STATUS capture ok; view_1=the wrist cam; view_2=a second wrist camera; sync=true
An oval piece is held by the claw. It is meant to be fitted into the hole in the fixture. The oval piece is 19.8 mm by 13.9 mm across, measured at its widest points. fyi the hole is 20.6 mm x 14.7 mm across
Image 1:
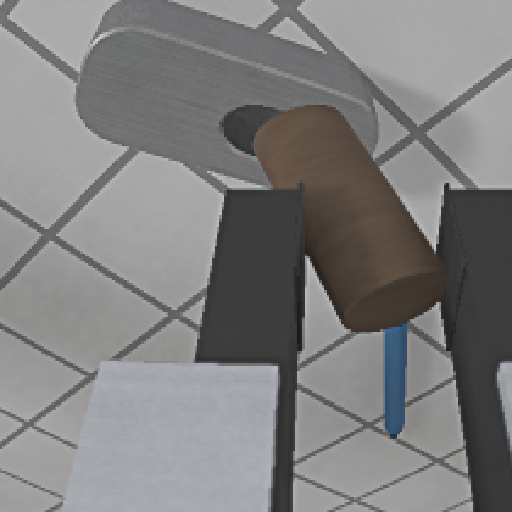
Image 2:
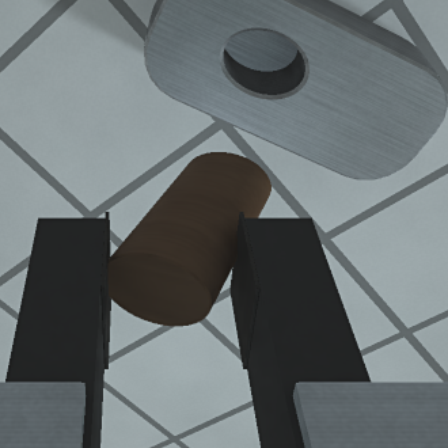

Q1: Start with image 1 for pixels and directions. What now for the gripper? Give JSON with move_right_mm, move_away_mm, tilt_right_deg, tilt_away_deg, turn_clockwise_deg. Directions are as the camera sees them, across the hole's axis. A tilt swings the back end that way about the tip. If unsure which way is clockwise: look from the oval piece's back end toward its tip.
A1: {"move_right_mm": -7.9, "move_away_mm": 17.1, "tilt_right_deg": -18, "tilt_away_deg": -6, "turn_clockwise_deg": 24}
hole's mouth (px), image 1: [263, 135]
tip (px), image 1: [299, 132]
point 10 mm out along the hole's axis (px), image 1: [263, 159]
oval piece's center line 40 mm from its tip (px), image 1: [385, 279]
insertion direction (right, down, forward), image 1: [-0.08, -0.64, 0.77]
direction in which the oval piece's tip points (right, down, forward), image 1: [-0.38, -0.66, 0.64]
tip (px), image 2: [227, 181]
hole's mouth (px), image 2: [264, 65]
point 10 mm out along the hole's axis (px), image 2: [268, 82]
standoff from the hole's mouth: 25.3 mm
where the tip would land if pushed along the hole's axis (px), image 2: [224, 128]
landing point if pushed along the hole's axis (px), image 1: [294, 72]
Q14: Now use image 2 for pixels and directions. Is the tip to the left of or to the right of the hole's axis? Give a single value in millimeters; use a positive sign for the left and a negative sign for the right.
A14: 11.6
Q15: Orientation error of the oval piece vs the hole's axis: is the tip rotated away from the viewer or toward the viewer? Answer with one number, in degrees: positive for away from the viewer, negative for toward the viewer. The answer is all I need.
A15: 10
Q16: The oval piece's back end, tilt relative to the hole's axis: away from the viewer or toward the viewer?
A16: toward
